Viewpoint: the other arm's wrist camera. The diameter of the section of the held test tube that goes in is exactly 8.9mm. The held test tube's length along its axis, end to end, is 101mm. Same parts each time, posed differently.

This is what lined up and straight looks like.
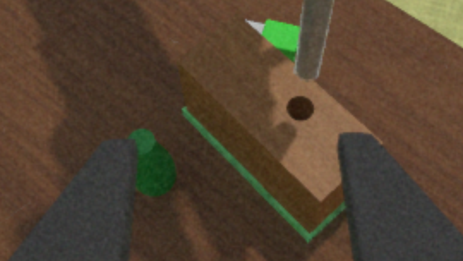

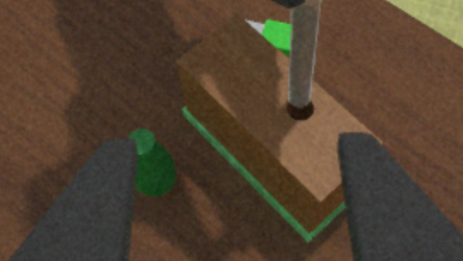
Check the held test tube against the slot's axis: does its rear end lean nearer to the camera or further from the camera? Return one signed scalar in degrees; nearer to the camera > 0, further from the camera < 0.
0

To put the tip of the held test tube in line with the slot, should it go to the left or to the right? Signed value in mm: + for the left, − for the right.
-1.1

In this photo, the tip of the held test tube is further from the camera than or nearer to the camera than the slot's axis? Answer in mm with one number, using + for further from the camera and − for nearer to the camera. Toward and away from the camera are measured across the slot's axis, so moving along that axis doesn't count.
2.5
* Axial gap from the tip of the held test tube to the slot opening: 3.7 mm

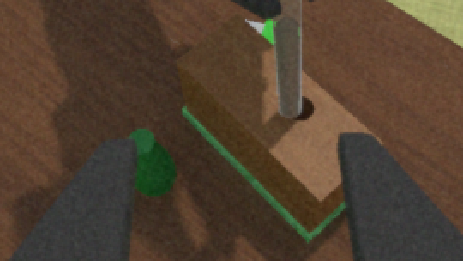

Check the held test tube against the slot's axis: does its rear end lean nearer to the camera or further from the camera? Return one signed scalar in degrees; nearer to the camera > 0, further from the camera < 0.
-1

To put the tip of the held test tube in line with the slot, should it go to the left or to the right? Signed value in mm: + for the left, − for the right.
-4.0

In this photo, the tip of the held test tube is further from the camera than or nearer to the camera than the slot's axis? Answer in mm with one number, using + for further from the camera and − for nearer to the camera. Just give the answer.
-2.8
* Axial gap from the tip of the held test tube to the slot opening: 3.2 mm
